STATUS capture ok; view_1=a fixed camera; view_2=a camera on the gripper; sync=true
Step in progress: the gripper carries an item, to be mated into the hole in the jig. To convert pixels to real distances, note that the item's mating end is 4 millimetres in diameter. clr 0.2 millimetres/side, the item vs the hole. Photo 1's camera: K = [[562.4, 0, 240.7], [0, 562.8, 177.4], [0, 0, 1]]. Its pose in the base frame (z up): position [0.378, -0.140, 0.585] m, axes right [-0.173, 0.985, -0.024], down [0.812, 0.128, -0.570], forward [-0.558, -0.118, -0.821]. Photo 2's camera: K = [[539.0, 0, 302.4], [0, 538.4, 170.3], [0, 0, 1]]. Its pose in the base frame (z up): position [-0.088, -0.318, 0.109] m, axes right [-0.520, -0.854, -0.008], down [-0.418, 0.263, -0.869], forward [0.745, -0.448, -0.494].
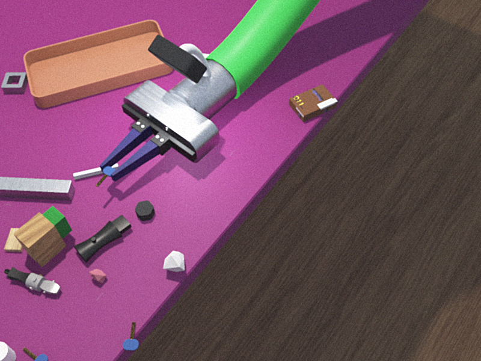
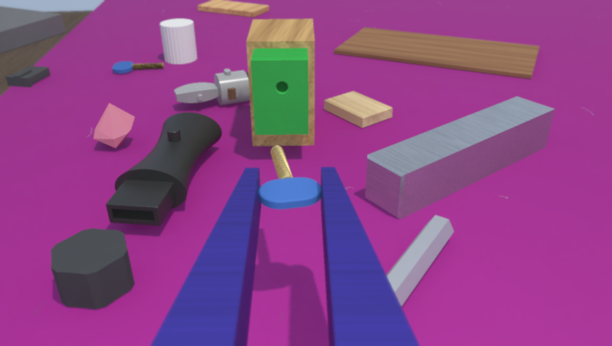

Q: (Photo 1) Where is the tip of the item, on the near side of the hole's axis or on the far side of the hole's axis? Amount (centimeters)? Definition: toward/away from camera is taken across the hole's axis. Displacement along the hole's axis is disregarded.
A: near side, 0.01 cm
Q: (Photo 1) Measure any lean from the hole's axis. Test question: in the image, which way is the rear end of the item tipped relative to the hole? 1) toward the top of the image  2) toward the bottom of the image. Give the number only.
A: 1
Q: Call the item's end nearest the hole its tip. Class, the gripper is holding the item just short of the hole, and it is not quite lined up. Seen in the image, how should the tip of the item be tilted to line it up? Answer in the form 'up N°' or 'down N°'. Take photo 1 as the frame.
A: up 8.6°
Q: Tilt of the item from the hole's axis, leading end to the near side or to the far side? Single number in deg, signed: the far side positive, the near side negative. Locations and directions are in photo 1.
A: -6.0
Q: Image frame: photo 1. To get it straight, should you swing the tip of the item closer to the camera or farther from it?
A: farther
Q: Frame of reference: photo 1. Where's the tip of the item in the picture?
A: [96, 186]
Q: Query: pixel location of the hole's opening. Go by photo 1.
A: [61, 215]
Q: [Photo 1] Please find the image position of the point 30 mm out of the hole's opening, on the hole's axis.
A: [81, 198]
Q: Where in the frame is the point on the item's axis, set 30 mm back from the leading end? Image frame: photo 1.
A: [112, 168]
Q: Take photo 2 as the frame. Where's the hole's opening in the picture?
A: [282, 87]
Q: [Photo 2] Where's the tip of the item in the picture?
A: [276, 151]
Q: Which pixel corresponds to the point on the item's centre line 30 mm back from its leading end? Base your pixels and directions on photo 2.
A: [294, 203]
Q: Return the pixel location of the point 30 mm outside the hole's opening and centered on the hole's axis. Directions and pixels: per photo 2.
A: [279, 119]
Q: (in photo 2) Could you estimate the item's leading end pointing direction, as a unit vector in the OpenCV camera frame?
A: [-0.19, -0.48, 0.86]
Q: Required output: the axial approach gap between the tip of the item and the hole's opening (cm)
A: 5.39 cm
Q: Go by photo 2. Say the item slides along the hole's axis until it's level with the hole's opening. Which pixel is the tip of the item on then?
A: [281, 87]
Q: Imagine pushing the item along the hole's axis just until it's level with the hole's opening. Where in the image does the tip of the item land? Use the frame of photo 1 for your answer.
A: [61, 215]
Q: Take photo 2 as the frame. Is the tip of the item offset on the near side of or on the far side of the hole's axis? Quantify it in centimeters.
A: far side, 0.01 cm
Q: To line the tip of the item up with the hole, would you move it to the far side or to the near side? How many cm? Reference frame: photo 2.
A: near side, 0.01 cm
